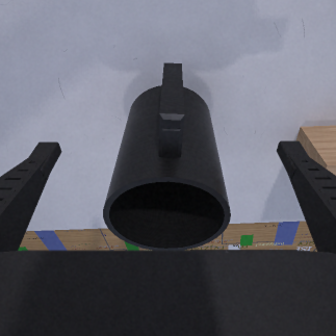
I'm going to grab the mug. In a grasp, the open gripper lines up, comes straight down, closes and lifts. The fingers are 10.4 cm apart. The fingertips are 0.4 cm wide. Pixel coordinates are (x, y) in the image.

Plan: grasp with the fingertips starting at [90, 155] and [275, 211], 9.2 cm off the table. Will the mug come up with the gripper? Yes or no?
No
